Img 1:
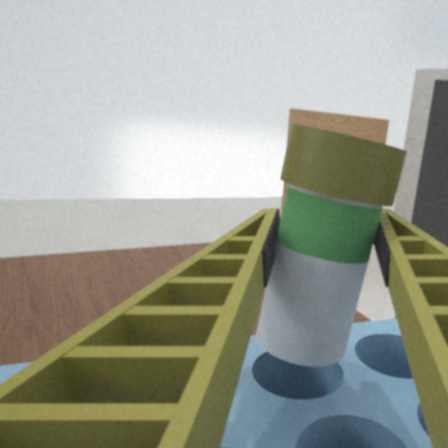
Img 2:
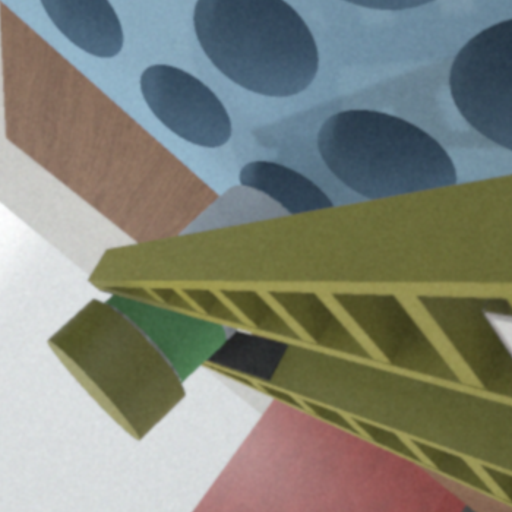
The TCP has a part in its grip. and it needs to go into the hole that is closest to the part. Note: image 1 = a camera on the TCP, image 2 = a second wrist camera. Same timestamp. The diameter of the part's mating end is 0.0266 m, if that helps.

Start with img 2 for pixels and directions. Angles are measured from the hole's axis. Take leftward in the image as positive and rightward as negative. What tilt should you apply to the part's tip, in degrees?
8°
